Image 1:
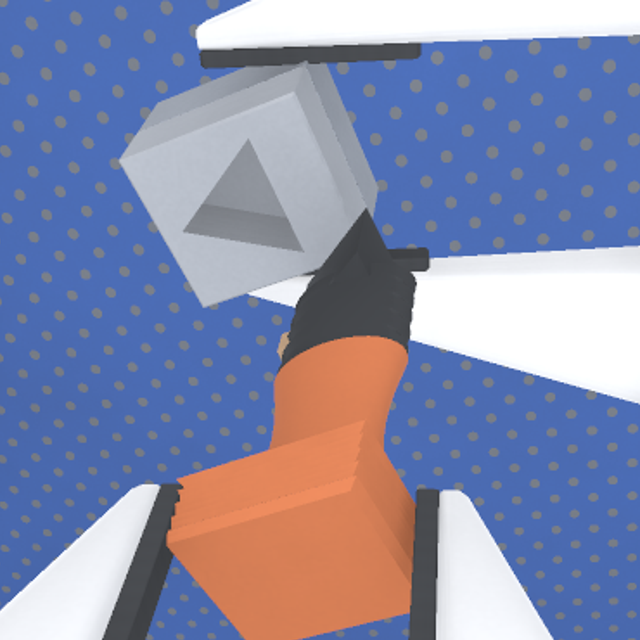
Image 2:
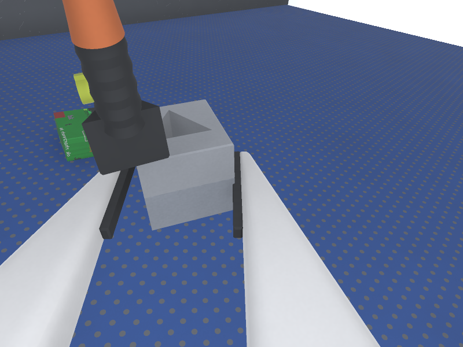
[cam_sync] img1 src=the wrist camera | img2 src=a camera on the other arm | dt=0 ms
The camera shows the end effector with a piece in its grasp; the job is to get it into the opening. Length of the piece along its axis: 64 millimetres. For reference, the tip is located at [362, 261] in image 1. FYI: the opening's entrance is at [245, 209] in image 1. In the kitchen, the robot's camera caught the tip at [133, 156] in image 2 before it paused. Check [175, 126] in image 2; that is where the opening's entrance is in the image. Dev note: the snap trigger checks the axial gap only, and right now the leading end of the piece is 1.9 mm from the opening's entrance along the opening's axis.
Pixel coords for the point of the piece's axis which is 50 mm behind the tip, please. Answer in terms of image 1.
[316, 488]
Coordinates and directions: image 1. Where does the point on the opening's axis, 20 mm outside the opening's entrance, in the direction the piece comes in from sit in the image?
[218, 274]
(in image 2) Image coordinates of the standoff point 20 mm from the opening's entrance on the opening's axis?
[165, 55]
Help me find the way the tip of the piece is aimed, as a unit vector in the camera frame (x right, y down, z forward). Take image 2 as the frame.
[0.07, 0.79, 0.61]
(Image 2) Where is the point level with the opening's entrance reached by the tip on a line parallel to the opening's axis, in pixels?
[135, 162]
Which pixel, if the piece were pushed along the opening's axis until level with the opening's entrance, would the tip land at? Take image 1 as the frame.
[363, 255]
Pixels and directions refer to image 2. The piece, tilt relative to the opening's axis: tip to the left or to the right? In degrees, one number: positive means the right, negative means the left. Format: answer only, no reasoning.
2
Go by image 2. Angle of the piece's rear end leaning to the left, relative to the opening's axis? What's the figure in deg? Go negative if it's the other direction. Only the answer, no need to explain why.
2
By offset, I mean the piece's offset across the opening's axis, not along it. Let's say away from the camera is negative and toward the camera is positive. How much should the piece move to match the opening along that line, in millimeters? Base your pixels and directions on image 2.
-14 mm
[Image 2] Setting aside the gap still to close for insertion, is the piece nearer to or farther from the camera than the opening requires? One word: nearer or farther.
nearer
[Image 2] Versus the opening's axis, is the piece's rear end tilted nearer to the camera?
No
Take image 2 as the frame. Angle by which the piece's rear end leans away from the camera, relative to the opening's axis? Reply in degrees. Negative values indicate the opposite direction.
2
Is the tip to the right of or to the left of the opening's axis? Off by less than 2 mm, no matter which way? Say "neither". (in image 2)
Left
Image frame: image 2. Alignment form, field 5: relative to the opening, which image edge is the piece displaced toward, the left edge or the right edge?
Left edge
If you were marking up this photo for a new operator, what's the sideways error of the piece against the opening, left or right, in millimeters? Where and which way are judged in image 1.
Right, 18 mm
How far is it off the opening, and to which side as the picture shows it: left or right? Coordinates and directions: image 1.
18 mm to the right
